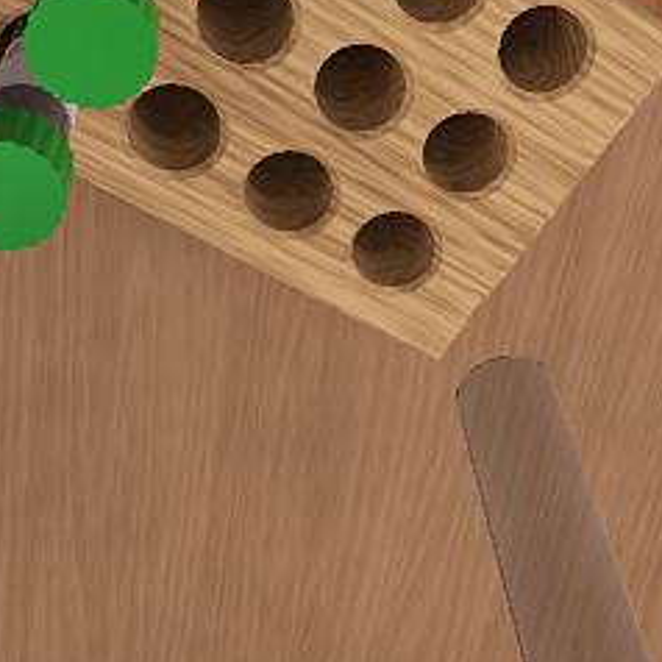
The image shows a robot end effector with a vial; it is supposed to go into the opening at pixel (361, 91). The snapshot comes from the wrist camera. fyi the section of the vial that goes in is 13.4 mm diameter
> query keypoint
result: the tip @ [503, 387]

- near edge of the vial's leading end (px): [492, 358]
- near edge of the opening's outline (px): [346, 49]
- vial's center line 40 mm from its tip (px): [582, 652]
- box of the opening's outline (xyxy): [315, 46, 407, 134]
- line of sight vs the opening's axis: 21.7 degrees
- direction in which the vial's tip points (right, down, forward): [-0.18, -0.66, 0.73]
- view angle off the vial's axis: 48.0 degrees
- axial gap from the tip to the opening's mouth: 0.082 m
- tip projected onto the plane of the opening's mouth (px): [411, 142]
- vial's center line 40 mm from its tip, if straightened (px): [584, 605]

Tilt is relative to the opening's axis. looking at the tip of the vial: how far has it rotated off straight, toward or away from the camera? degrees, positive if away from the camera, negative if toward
-10.9°

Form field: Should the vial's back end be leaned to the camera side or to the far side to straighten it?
The back end should be leaned 10.9° to the camera side.

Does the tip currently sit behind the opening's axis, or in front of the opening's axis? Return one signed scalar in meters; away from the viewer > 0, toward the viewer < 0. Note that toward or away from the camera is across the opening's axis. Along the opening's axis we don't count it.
0.013

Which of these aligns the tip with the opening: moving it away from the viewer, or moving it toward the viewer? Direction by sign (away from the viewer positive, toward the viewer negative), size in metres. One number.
-0.013
